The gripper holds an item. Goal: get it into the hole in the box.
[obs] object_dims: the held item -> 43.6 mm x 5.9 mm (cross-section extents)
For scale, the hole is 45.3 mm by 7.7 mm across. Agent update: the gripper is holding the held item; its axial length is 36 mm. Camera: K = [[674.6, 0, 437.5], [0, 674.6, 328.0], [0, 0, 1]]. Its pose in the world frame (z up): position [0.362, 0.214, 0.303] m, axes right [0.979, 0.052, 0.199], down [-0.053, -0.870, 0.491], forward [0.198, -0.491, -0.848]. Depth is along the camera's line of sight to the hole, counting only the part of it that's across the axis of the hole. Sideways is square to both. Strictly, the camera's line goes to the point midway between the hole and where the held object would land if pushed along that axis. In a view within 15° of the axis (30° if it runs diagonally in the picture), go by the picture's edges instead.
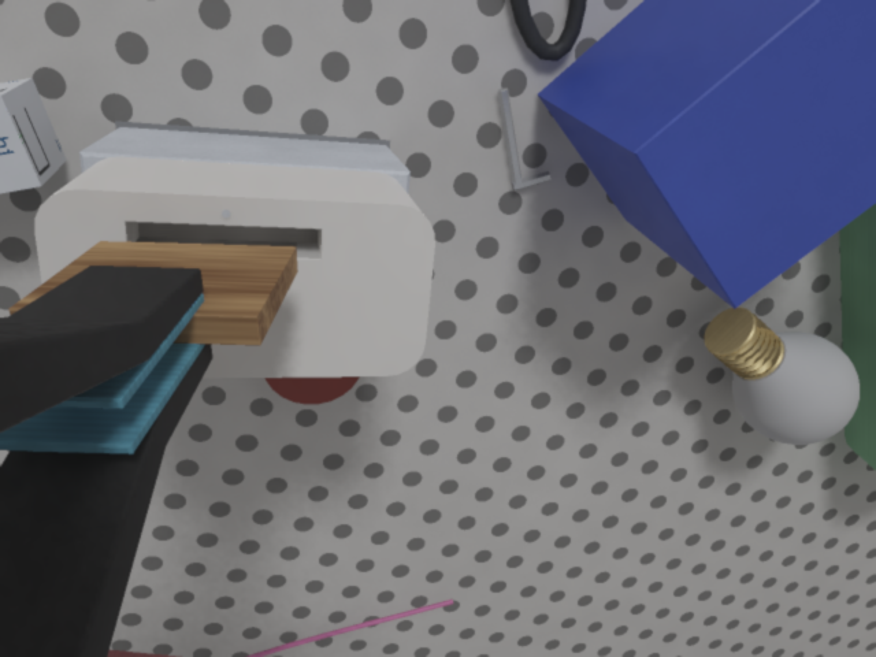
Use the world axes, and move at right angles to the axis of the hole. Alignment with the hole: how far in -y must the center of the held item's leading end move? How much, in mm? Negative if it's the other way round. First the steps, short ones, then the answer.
Move right ≈ 4.7 mm, along [0.94, -0.35, 0.03]
Move away from the camera ≈ -1.4 mm, along [-0.35, -0.93, 0.10]
y: 4.7 × -0.35 + -1.4 × -0.93 = -0.3 mm
=> 0.3
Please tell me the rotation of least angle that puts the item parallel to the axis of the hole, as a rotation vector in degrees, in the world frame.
[-3, 12, -1]
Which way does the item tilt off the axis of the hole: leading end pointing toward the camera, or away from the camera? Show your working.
Leading end at [200, 256]
10 mm back along its center line: [185, 272]
If it were straight, that would be at [195, 270]
The difference has a component of 5.7 px away from the camera
At about 4.44 px/mm, that's 5.7 / 4.44 = 1.3 mm
Its tail end leans asin(1.3 / 10) = 7° that way, so its leading end points toward the camera
=> Toward
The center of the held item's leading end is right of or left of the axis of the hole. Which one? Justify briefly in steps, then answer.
Leading end at [200, 256], hole at [226, 241]
Gap along the axis ≈ 12.6 mm
Pushed straight in, it lands at [205, 240]
Its miss has a component of 20.4 px left
Scale that way ≈ 4.37 px/mm
Offset = 20.4 / 4.37 = 4.7 mm
=> Left
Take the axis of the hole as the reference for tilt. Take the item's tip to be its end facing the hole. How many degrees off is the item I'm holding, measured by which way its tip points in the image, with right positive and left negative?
10°
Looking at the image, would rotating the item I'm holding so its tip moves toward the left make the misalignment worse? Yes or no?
No
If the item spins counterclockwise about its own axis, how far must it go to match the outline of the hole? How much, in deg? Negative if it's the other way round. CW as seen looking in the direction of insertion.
-4
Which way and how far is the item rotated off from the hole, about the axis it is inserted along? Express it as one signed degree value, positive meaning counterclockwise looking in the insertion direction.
+4°
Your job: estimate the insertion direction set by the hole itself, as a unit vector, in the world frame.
[-0.01, -0.11, -0.99]
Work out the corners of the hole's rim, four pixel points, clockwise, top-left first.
[125, 221], [321, 229], [320, 258], [127, 253]
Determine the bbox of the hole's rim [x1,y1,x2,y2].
[125, 221, 321, 258]
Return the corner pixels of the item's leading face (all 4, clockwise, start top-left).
[100, 240], [296, 246], [298, 271], [105, 265]
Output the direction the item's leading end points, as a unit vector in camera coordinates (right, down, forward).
[0.00, -0.45, 0.89]
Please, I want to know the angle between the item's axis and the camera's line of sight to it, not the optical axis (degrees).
28°
